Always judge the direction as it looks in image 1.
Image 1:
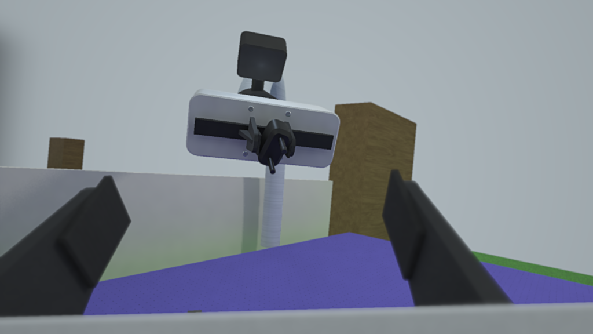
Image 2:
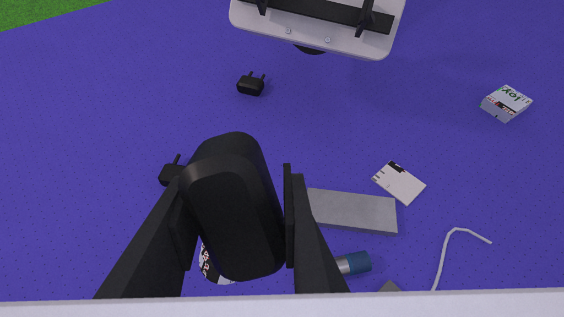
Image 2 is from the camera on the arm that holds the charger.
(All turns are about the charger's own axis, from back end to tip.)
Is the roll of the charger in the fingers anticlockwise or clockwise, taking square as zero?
clockwise

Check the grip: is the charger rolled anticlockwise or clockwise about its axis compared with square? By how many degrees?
16° clockwise
